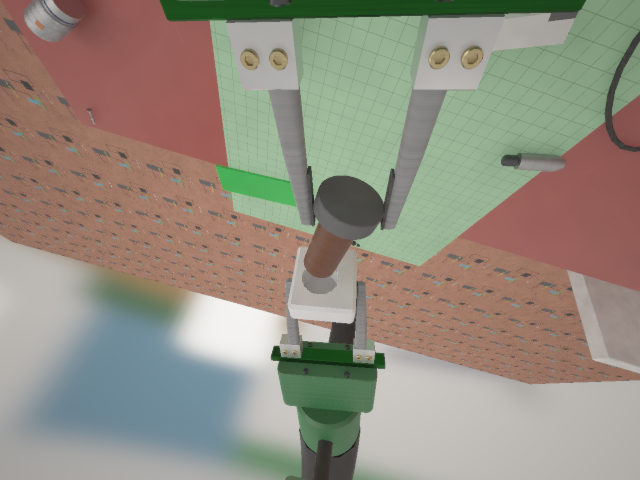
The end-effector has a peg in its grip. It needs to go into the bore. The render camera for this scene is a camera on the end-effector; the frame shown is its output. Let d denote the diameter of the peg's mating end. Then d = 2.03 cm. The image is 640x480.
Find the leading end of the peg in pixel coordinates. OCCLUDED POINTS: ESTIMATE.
[319, 264]
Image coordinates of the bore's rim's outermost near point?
[321, 293]
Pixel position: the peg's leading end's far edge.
[319, 252]
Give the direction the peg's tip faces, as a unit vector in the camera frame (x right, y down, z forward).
[-0.26, 0.57, 0.78]
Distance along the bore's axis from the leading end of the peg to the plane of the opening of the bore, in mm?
15.0 mm
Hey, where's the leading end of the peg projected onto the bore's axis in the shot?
[319, 265]
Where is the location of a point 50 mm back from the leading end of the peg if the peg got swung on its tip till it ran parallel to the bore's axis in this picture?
[316, 206]
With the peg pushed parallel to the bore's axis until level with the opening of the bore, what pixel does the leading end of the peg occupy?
[320, 276]
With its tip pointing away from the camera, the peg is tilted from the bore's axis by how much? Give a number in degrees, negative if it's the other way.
2
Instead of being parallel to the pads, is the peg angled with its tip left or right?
left
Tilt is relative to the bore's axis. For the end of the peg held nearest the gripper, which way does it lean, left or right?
right
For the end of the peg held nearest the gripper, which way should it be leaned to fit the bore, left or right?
left
